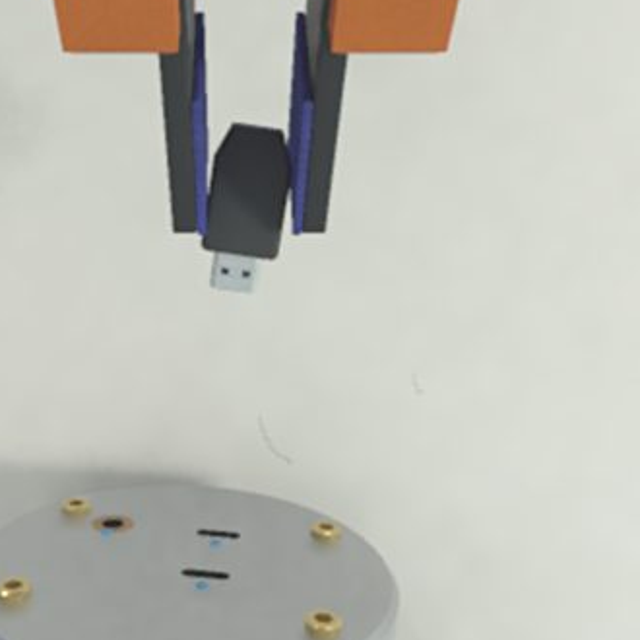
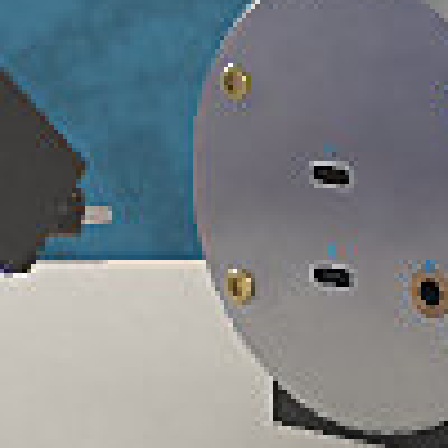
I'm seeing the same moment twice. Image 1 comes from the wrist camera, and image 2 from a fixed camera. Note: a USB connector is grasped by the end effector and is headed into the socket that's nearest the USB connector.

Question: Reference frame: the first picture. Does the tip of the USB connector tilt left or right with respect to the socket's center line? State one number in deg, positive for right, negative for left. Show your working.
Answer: Tip at (232,288)
20 mm back along its center line: (250,175)
If it were straight, that would be at (238,172)
The difference has a component of 12.3 px right
At about 5.91 px/mm, that's 12.3 / 5.91 = 2.1 mm
Its tail end leans asin(2.1 / 20) = 6° that way, so its tip points left
Answer: -6
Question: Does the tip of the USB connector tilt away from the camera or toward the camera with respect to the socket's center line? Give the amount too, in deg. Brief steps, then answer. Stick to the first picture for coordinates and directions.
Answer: If it were straight, the USB connector would be seen about 82° from end-on
It's seen about 72° from end-on
Its tail end leans 82 - 72 = 10° toward the camera, so its tip points away from the camera
Answer: 10 degrees away
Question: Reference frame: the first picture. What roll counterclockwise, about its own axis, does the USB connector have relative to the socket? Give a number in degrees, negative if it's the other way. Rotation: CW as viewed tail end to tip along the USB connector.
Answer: 7
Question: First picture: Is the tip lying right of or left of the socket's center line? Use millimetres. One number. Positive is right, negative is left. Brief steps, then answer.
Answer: Tip at (232,288), socket at (205,574)
Gap along the axis ≈ 50.3 mm
Pushed straight in, it lands at (219,574)
Its miss has a component of 13.6 px right
Scale that way ≈ 5.71 px/mm
Offset = 13.6 / 5.71 = 2.4 mm
Answer: 2.4
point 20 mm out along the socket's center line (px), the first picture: (210,461)
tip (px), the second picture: (97,215)
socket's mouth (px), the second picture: (330,175)
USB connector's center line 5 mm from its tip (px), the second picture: (71,213)
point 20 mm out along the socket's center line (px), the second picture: (244,189)
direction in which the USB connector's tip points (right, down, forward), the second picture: [0.85, 0.12, 0.52]
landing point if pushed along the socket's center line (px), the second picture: (320,178)
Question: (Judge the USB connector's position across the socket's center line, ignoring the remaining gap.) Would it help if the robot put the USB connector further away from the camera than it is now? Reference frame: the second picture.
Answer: No
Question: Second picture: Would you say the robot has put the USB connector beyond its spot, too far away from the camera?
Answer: Yes
